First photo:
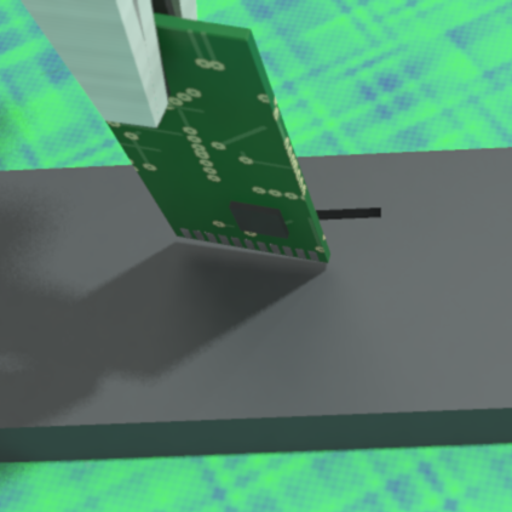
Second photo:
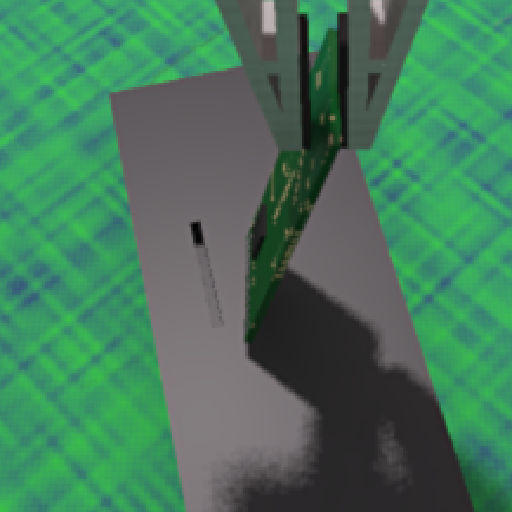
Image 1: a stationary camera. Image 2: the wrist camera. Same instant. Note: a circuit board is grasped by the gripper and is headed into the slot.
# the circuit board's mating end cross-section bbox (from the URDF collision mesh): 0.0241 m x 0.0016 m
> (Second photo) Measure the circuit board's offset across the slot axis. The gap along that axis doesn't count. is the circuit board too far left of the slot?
no
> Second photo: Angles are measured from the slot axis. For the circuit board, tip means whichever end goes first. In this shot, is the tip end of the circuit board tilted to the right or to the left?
It's tilted to the left.
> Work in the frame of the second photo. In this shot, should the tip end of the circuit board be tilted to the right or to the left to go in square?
It should be tilted to the right.
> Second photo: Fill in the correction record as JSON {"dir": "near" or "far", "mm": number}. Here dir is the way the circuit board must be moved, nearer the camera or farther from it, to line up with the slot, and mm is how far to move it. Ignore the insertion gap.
{"dir": "far", "mm": 6.4}
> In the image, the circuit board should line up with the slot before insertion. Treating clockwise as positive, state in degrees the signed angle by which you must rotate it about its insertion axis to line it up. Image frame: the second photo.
-14°
